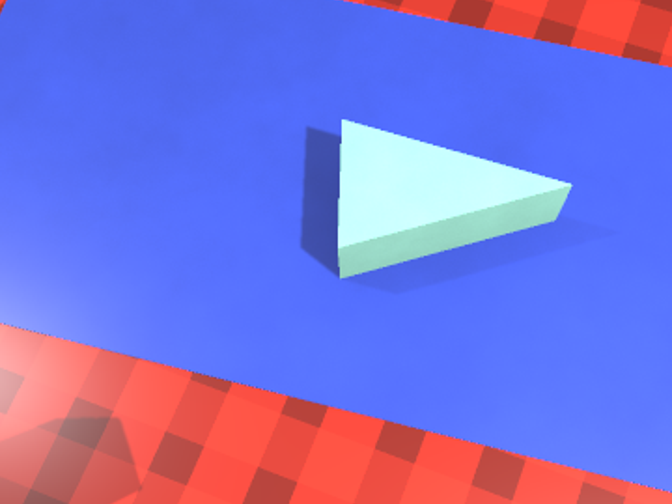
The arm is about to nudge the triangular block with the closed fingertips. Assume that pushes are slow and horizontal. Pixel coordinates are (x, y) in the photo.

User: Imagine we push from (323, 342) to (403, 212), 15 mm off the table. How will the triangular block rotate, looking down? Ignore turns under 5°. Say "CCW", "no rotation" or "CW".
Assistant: CW
